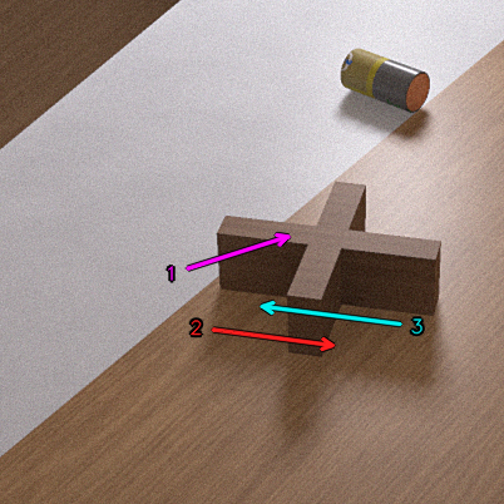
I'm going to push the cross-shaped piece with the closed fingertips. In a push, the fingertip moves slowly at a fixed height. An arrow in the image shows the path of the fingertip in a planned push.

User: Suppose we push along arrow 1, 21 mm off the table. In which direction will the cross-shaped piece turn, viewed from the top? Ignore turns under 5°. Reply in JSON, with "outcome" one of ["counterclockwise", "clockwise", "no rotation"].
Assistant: {"outcome": "clockwise"}
